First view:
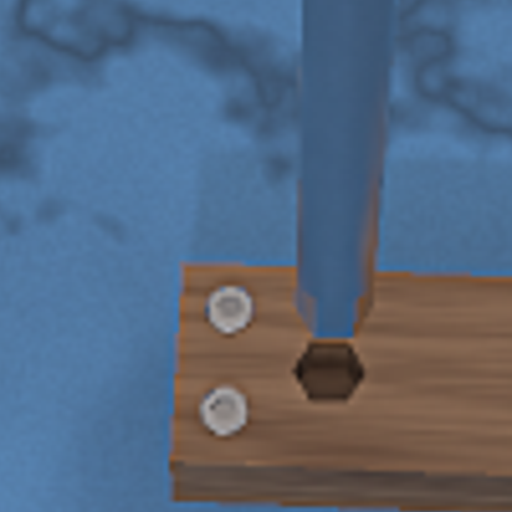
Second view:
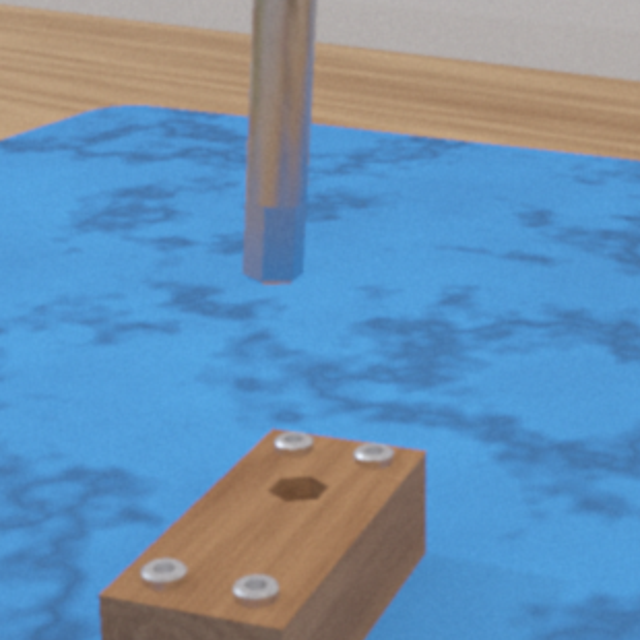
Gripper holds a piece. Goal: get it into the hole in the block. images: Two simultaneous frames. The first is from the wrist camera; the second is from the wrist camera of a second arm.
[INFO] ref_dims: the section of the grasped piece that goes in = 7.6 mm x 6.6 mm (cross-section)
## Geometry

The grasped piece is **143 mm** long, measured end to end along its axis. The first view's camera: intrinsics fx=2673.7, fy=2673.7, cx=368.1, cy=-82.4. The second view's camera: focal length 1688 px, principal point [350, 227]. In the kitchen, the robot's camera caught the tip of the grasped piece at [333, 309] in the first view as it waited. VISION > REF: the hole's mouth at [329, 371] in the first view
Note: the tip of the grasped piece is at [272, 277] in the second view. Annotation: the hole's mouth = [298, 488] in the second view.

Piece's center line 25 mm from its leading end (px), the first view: [339, 198]
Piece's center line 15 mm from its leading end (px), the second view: [278, 159]
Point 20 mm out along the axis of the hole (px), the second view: [295, 341]
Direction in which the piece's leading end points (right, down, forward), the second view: [-0.06, 0.96, 0.29]
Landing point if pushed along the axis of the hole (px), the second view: [278, 483]
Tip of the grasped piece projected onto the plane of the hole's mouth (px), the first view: [323, 398]
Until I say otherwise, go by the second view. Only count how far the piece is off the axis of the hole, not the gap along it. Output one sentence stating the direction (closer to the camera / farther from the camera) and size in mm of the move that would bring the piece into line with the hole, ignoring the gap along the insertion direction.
Move it 1.7 mm closer to the camera.
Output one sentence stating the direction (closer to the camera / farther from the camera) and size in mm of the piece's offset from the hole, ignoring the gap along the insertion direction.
The piece is 1.7 mm farther from the camera.
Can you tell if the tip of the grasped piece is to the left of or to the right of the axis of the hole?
Left
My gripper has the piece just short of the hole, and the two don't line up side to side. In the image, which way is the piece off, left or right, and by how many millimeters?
Left, 2.6 mm
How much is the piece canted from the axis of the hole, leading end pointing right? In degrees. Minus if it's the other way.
-3.8
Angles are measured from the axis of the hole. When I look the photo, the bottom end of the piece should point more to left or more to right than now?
right
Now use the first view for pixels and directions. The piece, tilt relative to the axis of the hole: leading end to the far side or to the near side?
Near side
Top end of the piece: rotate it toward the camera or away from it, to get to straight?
Toward
